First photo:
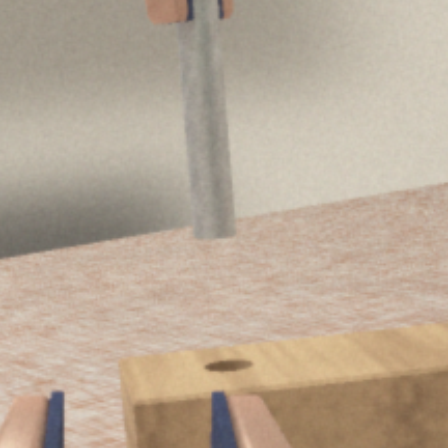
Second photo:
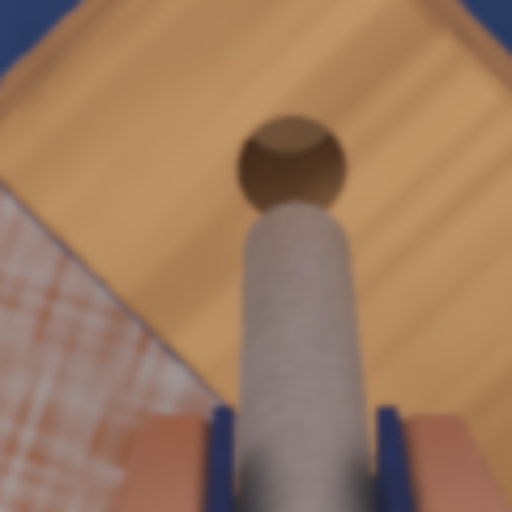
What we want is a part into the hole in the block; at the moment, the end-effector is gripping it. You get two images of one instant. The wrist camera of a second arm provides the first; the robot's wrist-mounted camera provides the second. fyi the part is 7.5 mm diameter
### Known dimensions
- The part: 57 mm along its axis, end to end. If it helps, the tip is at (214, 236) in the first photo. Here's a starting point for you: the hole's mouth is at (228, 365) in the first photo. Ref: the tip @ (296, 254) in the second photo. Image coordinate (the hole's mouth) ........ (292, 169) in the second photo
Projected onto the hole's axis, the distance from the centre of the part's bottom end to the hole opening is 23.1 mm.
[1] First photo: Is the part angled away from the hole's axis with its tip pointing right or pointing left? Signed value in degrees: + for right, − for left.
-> -1

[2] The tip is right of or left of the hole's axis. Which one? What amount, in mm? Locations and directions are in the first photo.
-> 0 mm

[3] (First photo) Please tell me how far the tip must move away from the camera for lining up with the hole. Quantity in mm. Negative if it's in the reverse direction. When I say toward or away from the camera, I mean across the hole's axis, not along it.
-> 0

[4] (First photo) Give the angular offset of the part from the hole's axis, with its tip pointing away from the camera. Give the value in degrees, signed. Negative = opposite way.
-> 1

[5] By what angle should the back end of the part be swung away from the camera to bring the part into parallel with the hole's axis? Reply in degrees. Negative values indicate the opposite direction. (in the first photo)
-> 1
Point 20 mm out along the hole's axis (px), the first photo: (218, 253)
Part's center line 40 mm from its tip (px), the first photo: (196, 7)
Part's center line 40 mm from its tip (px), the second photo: (306, 502)
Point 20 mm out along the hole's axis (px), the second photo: (296, 247)
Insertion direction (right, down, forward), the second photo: [0.00, -0.19, 0.98]
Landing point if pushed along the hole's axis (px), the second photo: (291, 163)
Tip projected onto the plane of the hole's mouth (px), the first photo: (226, 365)
